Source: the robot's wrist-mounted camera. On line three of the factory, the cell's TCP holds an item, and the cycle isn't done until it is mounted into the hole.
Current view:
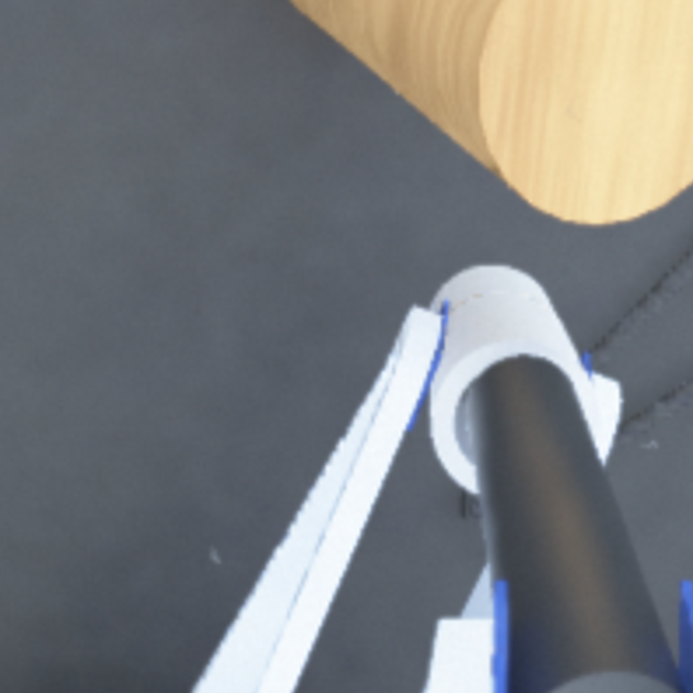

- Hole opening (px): [516, 422]
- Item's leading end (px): [522, 407]
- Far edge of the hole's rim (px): [532, 479]
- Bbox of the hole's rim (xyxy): [453, 361, 578, 482]
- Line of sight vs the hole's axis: 17.4°
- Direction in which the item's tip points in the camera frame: [-0.09, -0.33, 0.94]
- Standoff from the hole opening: 7.5 mm
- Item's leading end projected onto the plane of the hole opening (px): [518, 393]

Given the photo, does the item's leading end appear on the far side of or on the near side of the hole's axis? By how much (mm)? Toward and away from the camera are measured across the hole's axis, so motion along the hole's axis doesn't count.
4.3 mm to the near side

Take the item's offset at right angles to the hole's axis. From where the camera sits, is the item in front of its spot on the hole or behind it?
in front

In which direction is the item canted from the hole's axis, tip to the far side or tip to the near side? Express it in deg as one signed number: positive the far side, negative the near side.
-6.8

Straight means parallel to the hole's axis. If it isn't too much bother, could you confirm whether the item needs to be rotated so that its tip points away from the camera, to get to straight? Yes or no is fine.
Yes

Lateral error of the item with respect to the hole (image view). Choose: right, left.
Right

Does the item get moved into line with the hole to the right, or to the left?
left
